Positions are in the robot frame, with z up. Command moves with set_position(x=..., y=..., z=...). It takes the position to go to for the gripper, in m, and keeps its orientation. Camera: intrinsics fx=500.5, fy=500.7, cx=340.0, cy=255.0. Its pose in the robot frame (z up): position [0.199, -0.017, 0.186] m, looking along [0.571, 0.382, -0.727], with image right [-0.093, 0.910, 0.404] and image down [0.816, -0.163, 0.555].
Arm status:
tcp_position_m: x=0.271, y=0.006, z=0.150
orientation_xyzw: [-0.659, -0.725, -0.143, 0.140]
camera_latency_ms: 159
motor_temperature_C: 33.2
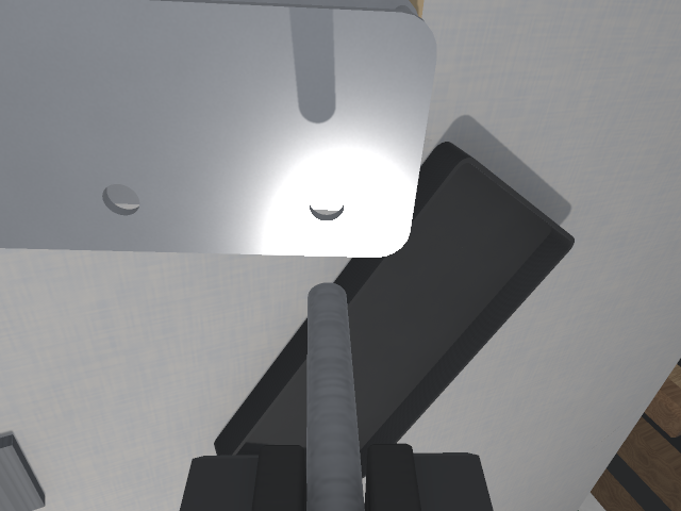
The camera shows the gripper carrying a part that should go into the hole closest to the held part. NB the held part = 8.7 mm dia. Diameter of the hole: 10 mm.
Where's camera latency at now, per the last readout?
159 ms

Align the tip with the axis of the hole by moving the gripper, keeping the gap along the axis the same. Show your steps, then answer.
Now at x=0.271, y=0.006, z=0.150
Move by x=-0.001, y=0.000, z=0.000
x: 0.271 - 0.001 = 0.270
y: 0.006 + 0.000 = 0.006
z: 0.150 + 0.000 = 0.150
So: set_position(x=0.270, y=0.006, z=0.150)
